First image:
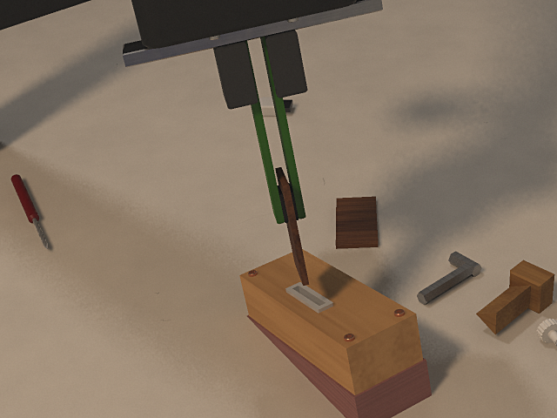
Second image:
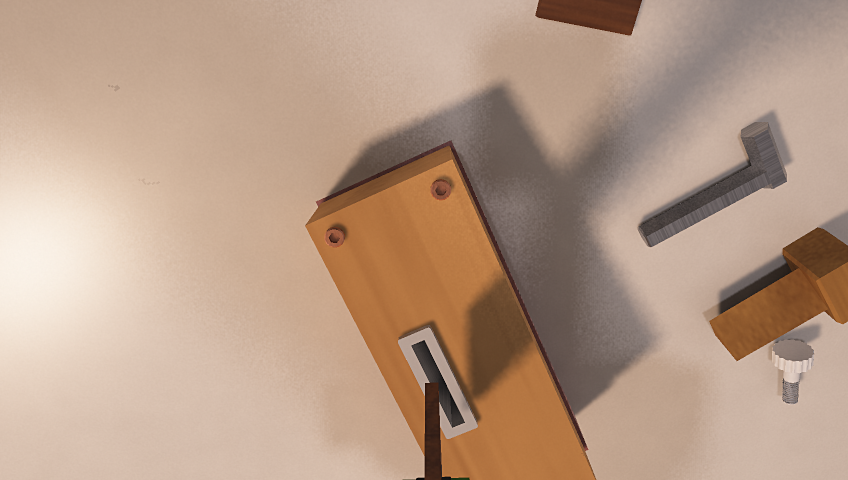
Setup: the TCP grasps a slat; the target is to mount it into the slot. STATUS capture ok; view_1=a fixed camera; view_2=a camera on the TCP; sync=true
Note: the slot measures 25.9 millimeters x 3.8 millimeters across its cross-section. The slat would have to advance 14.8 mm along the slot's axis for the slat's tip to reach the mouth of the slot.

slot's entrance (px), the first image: x=308, y=295
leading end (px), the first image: x=301, y=273
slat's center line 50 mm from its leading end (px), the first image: x=282, y=179
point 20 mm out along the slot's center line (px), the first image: x=301, y=260
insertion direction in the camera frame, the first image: [0.19, 0.90, 0.39]
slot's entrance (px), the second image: x=438, y=384
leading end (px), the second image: x=433, y=429
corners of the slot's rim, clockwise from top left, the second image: x=410, y=345, x=424, y=339, x=465, y=422, x=452, y=427
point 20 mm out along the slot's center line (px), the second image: x=439, y=425
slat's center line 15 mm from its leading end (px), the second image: x=434, y=466
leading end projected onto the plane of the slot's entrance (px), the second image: x=433, y=399
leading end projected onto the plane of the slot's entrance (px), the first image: x=307, y=300
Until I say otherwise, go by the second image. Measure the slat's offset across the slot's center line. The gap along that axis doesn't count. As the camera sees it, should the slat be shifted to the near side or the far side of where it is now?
the near side
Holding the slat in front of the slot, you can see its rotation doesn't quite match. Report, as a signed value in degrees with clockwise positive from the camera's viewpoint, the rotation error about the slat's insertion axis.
+22 degrees
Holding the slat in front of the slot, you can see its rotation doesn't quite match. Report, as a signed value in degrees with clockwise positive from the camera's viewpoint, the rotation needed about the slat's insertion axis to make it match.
-22 degrees
